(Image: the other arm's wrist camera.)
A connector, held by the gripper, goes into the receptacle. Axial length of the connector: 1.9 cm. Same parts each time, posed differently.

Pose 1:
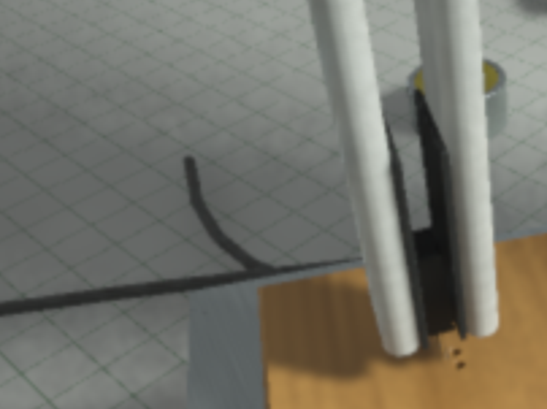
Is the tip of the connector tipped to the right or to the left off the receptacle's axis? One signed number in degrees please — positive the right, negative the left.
+2.7
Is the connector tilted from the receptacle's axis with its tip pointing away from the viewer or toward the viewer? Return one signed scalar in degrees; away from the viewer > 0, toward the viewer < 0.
0.0
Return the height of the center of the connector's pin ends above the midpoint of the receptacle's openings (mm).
0 mm

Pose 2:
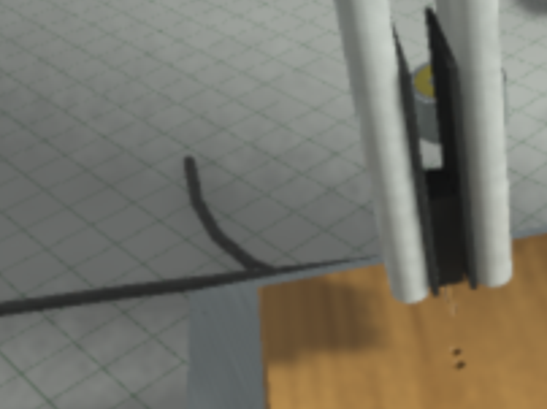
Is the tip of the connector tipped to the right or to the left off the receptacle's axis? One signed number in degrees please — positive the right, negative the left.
0.0
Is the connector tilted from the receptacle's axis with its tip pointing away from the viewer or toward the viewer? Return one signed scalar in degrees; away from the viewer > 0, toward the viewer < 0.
0.0
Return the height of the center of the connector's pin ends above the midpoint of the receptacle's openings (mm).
10 mm

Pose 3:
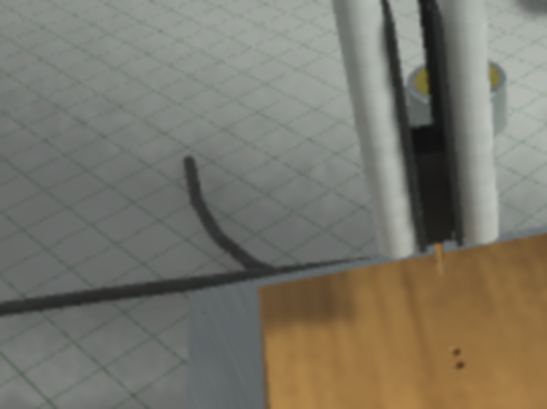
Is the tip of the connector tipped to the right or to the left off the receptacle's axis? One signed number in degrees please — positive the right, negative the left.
0.0
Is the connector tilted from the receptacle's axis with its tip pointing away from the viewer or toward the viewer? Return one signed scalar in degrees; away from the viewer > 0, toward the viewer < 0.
0.0
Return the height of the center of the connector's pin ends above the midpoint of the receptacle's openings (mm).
12 mm
